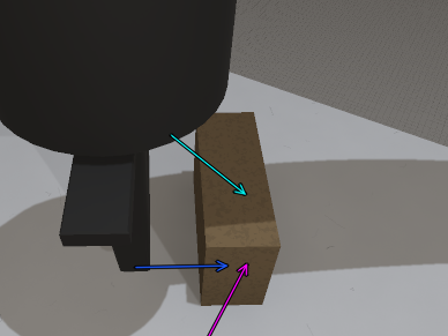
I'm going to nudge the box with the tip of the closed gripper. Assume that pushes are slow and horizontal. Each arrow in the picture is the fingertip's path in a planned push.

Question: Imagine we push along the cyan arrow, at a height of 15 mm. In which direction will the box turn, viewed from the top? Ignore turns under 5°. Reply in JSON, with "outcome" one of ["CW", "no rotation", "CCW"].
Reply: {"outcome": "CW"}
